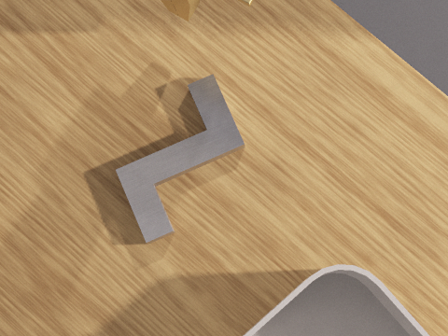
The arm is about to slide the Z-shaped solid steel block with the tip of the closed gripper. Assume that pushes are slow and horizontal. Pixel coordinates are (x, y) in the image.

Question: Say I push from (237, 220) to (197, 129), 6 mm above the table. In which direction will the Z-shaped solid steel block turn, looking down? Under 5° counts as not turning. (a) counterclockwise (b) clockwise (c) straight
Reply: a
